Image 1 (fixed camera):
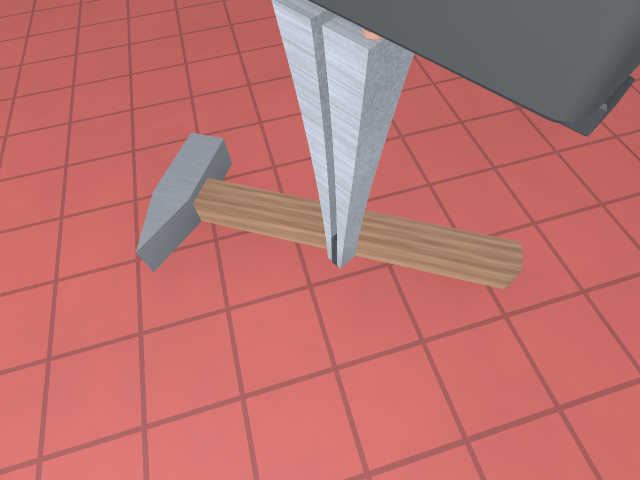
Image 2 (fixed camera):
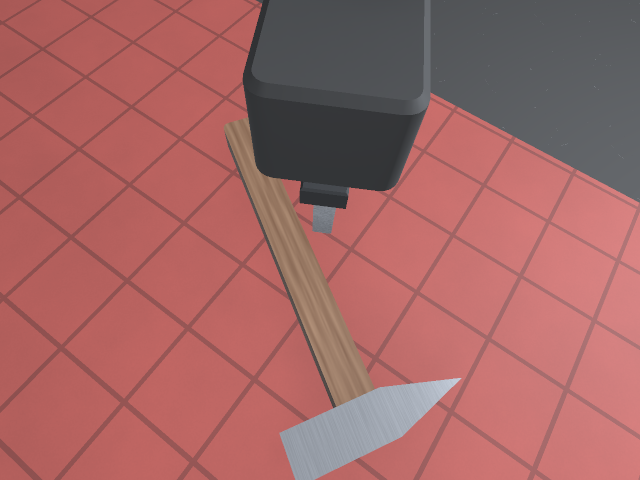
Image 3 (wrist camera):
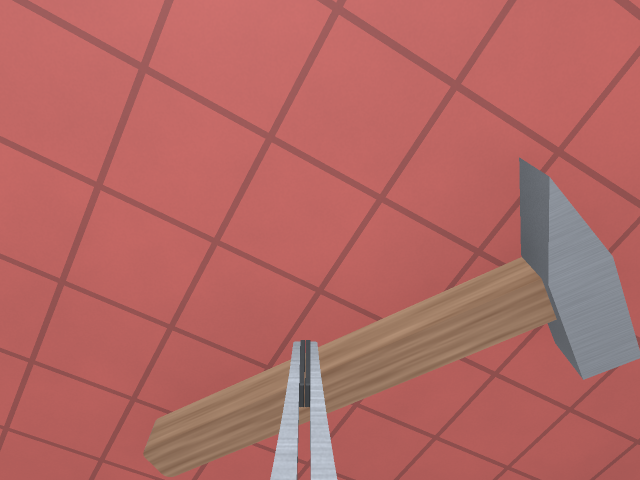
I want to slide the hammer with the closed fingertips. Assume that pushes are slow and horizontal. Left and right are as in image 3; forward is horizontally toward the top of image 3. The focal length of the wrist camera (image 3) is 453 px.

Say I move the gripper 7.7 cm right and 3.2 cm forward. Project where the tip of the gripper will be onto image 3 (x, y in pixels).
(532, 271)

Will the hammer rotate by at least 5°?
No.
